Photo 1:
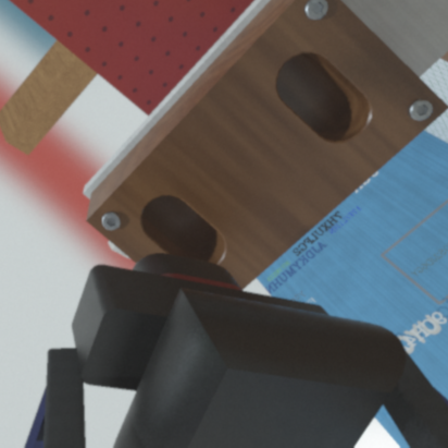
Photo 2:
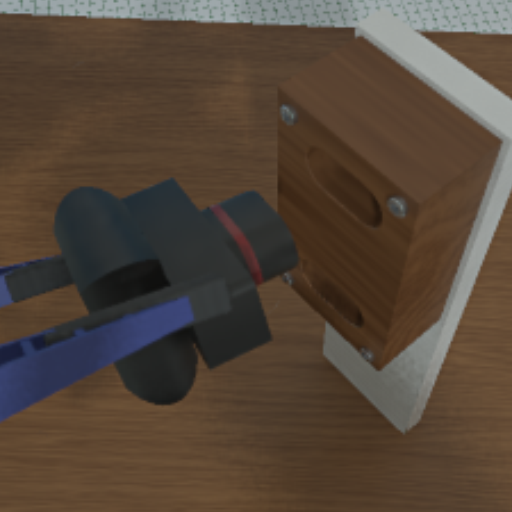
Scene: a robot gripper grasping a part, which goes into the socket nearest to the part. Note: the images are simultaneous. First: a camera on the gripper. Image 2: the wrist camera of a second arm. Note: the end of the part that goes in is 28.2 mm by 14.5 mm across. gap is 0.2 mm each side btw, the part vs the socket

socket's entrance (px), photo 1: (183, 234)
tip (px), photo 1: (179, 280)
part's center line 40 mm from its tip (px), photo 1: (251, 406)
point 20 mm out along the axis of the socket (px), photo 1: (193, 261)
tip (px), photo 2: (274, 226)
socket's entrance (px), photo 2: (342, 187)
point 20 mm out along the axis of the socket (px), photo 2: (285, 228)
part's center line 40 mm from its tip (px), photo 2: (121, 294)
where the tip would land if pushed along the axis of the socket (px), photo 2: (345, 176)
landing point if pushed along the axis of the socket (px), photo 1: (169, 244)
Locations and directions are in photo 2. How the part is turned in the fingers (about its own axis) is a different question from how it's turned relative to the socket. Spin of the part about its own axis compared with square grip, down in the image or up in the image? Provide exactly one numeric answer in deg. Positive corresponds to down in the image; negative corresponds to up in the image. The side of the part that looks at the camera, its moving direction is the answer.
+17
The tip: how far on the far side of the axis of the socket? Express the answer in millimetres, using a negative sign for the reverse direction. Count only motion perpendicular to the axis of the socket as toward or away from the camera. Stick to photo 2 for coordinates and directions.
-5
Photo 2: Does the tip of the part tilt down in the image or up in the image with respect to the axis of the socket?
down
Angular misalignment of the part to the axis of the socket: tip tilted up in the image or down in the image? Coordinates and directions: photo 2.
down
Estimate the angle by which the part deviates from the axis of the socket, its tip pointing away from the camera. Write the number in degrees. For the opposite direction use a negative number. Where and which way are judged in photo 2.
-9
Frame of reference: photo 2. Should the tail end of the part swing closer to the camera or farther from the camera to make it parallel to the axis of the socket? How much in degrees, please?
closer, 9°
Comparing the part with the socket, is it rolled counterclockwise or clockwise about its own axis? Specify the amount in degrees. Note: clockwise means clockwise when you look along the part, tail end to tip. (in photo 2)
counterclockwise, 25°
